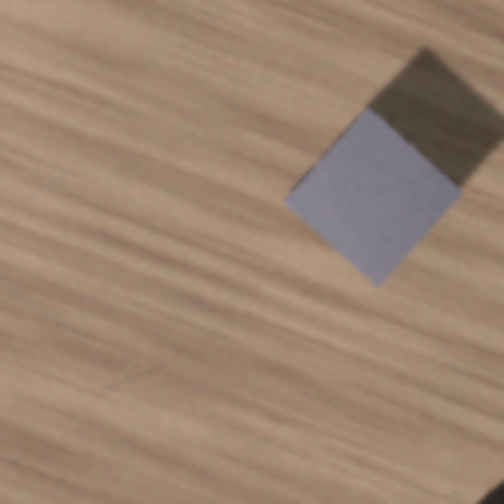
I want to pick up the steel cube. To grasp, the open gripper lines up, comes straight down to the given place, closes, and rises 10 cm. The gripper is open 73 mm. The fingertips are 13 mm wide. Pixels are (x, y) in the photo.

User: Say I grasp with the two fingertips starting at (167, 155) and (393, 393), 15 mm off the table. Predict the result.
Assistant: The fingers miss it, and close on air.
